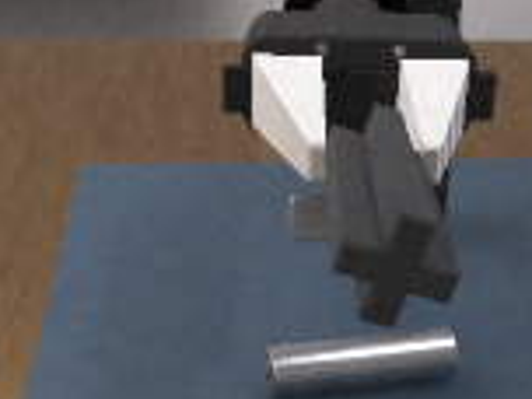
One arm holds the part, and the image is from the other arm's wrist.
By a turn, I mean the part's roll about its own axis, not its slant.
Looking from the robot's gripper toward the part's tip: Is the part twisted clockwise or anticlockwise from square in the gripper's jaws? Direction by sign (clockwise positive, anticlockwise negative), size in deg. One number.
-16.3
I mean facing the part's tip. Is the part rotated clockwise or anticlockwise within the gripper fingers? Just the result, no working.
clockwise
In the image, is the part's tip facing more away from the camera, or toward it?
toward
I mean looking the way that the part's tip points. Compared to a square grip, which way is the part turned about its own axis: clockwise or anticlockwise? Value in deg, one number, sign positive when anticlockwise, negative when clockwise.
+16.3
